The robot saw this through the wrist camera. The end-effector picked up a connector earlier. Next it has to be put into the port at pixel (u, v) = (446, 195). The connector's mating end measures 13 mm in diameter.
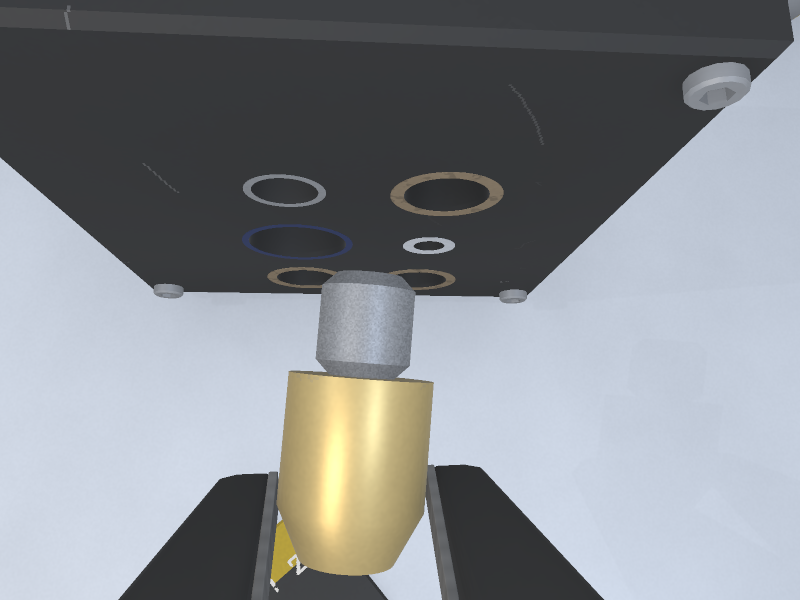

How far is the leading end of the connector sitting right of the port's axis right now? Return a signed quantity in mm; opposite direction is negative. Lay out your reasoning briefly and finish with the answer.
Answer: Leading end at (370, 275), port at (446, 195)
Gap along the axis ≈ 15.4 mm
Pushed straight in, it lands at (371, 172)
Its miss has a component of 75.2 px left
Scale that way ≈ 6.64 px/mm
Offset = 75.2 / 6.64 = 11.3 mm
=> -11.3
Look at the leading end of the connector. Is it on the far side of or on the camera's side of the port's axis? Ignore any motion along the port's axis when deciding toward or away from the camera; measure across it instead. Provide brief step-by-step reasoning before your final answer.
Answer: Leading end at (370, 275), port at (446, 195)
Gap along the axis ≈ 15.4 mm
Pushed straight in, it lands at (371, 172)
Its miss has a component of 23.5 px towards the camera
Scale that way ≈ 2.68 px/mm
Offset = 23.5 / 2.68 = 8.8 mm
=> camera's side
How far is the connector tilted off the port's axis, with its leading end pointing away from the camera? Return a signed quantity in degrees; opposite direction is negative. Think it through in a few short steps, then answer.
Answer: If it were straight, the connector would be seen about 74° from end-on
It's seen about 83° from end-on
Its rear end leans 83 - 74 = 9° away from the camera, so its leading end points towards the camera
=> -9
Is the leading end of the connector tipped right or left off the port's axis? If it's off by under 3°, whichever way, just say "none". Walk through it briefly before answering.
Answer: Leading end at (370, 275)
30 mm back along its center line: (351, 495)
If it were straight, that would be at (367, 500)
The difference has a component of 18.7 px left
At about 7.59 px/mm, that's 18.7 / 7.59 = 2.5 mm
Its rear end leans asin(2.5 / 30) = 5° that way, so its leading end points right
=> right
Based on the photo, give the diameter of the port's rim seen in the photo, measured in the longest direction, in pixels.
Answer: 86
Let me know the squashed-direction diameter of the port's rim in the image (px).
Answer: 33
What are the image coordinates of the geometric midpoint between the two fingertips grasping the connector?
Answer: (352, 479)
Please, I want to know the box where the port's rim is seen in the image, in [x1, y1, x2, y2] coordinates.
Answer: [403, 178, 489, 211]
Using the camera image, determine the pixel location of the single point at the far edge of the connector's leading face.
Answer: (372, 279)
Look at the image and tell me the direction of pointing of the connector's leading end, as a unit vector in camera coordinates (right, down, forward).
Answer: [0.08, -0.99, 0.09]
